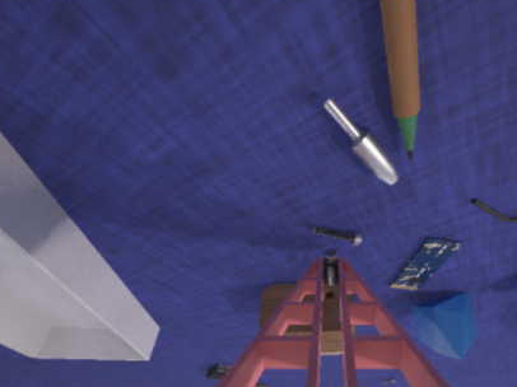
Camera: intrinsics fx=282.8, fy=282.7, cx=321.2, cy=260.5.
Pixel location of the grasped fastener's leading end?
(330, 282)

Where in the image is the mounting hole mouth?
(329, 294)

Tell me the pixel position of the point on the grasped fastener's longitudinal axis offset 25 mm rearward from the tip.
(330, 253)

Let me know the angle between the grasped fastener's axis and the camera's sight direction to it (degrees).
38°

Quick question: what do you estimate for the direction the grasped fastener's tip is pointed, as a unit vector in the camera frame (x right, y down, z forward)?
[0.02, 0.67, 0.74]

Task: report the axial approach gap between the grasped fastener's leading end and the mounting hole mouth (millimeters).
21.6 mm

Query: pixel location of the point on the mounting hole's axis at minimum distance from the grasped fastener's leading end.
(328, 276)

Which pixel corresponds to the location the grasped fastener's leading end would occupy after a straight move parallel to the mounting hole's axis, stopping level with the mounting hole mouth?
(332, 300)

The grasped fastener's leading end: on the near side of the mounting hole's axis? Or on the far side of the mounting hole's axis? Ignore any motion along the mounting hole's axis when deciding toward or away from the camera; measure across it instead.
near side

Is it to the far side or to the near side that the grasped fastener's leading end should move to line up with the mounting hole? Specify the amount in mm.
far side, 4.7 mm

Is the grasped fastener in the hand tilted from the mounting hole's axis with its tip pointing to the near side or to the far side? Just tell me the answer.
near side

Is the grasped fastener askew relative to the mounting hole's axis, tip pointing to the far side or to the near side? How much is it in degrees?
near side, 6°

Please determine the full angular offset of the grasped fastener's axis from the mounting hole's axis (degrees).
7°
